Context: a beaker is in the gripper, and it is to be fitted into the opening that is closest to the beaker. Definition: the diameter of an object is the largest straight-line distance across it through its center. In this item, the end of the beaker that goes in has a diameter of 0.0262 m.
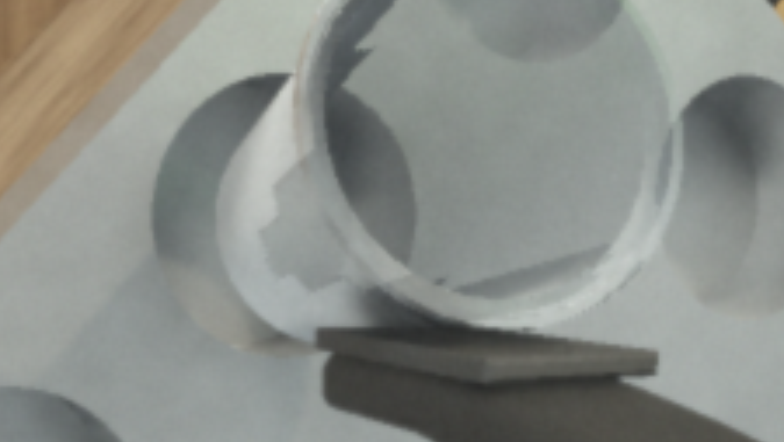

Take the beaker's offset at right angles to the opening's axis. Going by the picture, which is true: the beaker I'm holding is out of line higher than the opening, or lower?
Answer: lower
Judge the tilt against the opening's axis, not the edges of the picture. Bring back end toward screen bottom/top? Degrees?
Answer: Toward screen bottom, 11°
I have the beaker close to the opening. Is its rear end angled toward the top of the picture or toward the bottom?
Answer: Top
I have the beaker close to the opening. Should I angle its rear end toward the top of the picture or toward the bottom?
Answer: Bottom
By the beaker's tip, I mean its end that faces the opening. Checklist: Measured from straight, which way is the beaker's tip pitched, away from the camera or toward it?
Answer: The tip is pitched 7° away from the camera.
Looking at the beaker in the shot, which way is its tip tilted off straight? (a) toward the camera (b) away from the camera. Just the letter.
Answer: b
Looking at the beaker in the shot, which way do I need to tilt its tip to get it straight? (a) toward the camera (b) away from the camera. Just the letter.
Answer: a
